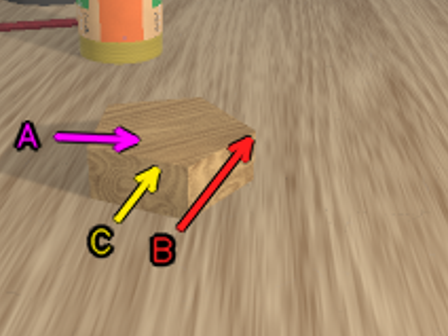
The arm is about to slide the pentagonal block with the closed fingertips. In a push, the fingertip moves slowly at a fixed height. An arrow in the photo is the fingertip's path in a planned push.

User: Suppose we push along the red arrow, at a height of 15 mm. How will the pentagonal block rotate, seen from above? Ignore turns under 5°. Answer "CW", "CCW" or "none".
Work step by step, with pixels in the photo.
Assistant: The push goes from [180, 227] to [248, 140].
In the photo, it goes mostly up.
The center of mass is at [168, 152]. Projected to the push's height, it's at [168, 147].
The push's line passes right of the center of mass.
Pushing up, right of the center of mass, turns it counterclockwise.
Answer: CCW
